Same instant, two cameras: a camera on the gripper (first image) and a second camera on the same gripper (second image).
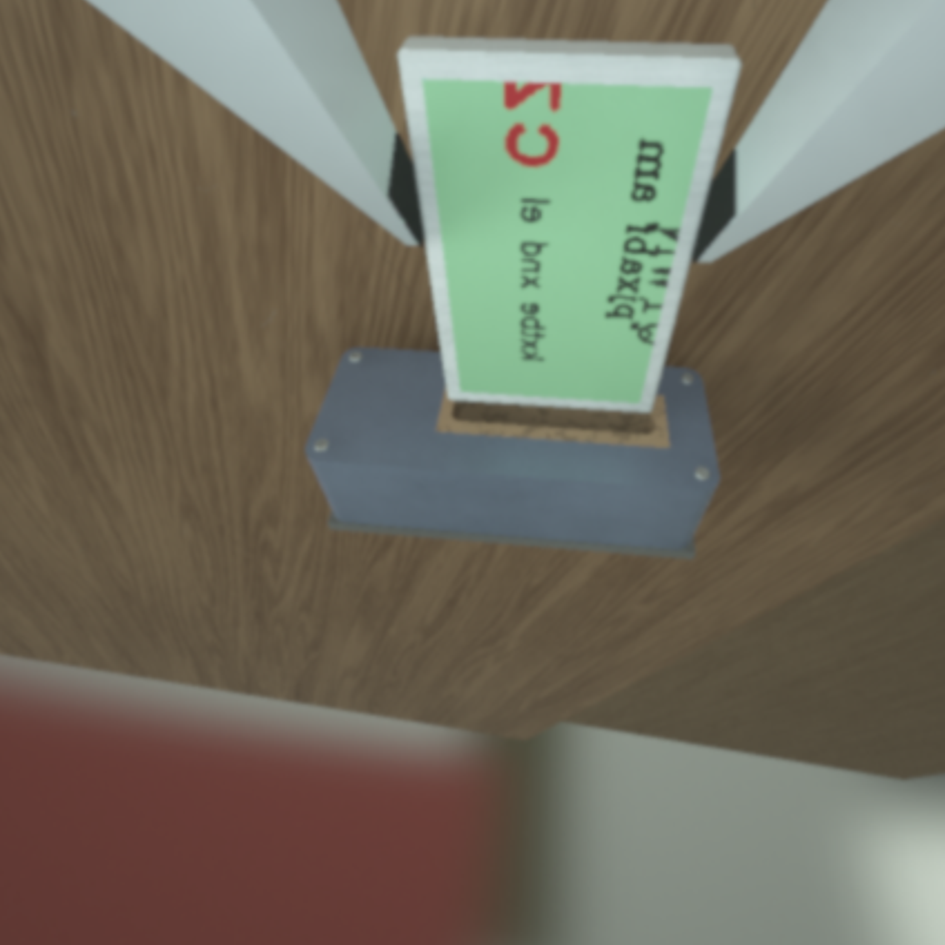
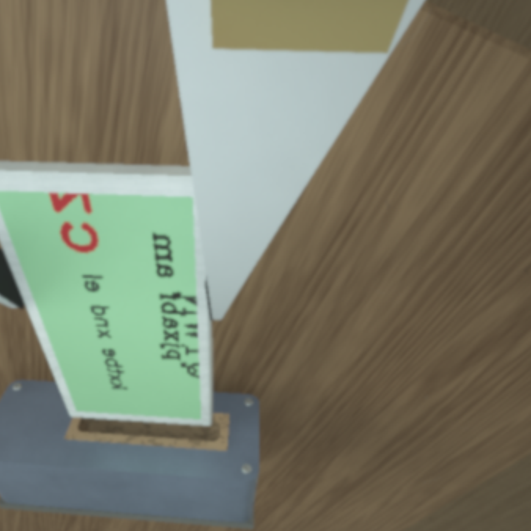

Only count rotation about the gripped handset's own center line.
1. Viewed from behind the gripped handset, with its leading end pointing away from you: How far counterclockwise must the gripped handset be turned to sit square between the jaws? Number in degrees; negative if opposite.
0

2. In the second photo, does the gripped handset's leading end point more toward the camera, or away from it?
Away

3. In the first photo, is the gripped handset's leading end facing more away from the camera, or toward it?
Away
